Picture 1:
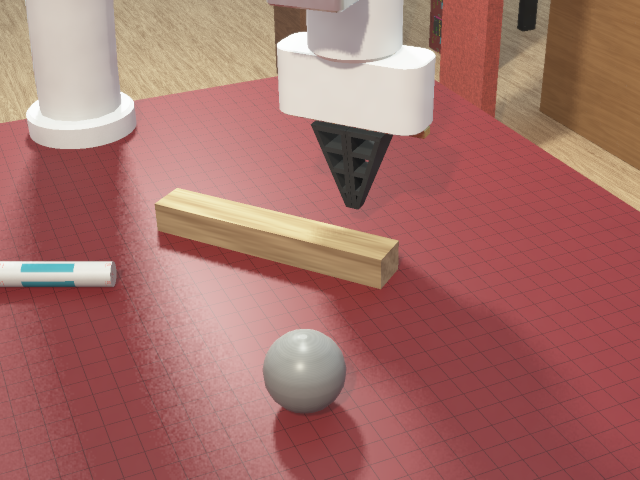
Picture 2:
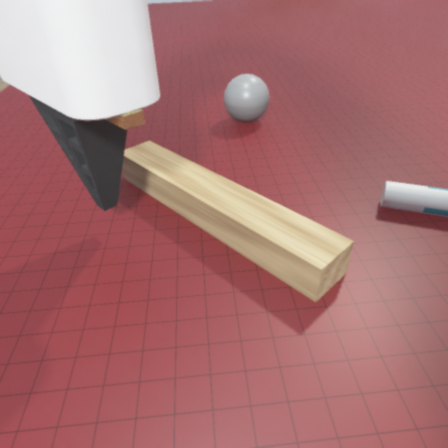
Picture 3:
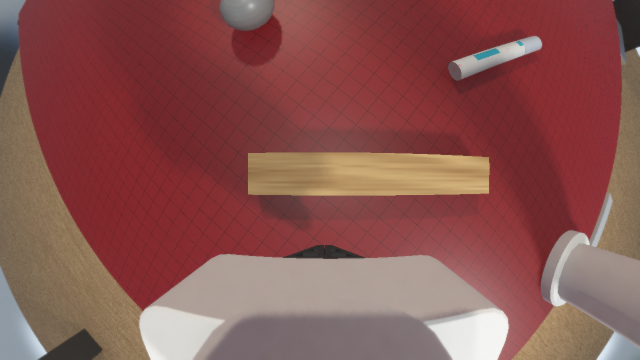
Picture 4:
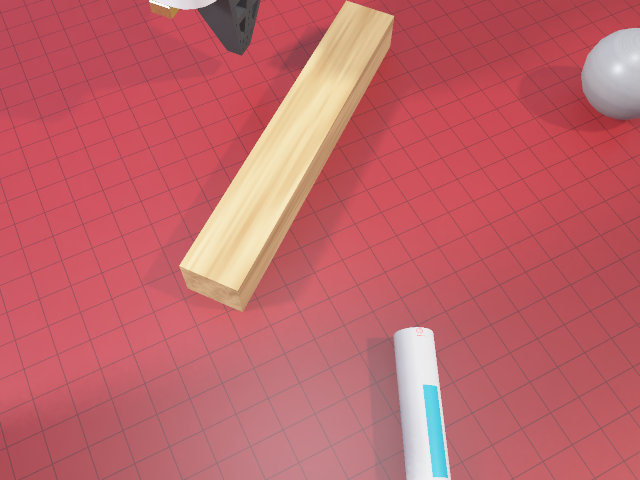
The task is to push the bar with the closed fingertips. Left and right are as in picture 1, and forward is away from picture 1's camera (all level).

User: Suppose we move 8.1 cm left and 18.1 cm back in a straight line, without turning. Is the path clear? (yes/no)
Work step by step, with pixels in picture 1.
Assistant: Path of the gripper's tip: (354, 205) to (209, 370)
Height above the table: 1.7 cm to 1.7 cm
After 3.3 cm, a finger hits the bar at (331, 224).
Answer: no
